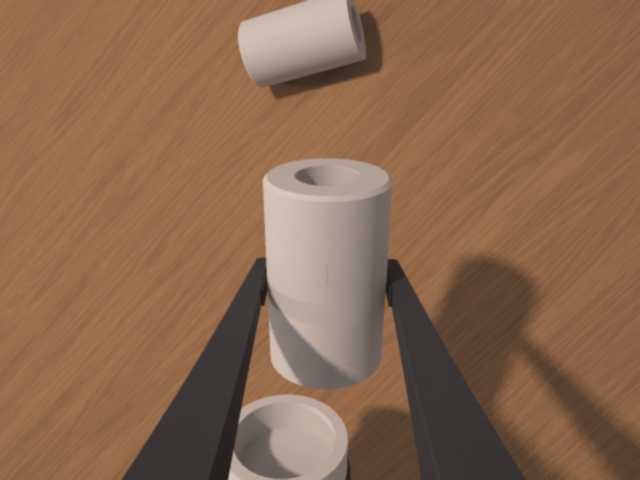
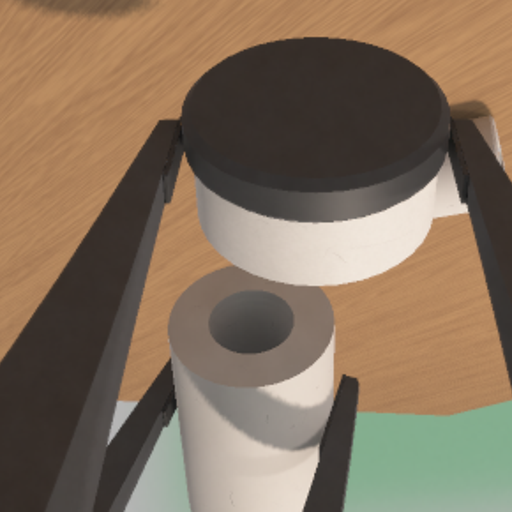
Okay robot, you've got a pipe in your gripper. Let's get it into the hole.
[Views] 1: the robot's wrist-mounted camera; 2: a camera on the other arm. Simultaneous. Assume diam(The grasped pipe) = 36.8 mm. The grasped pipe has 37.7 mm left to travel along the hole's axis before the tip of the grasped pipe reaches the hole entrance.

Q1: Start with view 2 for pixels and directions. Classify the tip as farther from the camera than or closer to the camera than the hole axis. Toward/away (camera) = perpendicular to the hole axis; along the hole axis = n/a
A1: Farther
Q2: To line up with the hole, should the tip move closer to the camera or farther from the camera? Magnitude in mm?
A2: Closer, 5 mm
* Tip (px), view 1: (325, 352)
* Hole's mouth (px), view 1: (284, 437)
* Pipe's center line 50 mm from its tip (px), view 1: (327, 213)
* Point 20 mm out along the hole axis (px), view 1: (282, 393)
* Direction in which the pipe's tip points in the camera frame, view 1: [0.00, 0.90, 0.43]
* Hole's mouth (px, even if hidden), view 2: (315, 201)
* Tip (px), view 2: (251, 320)
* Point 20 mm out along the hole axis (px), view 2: (315, 276)
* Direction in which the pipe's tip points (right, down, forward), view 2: [0.00, -0.83, -0.56]
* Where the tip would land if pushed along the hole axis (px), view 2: (244, 188)
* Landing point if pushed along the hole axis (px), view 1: (325, 437)
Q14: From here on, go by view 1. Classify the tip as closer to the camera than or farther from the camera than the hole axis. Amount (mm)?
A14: Closer, 1 mm
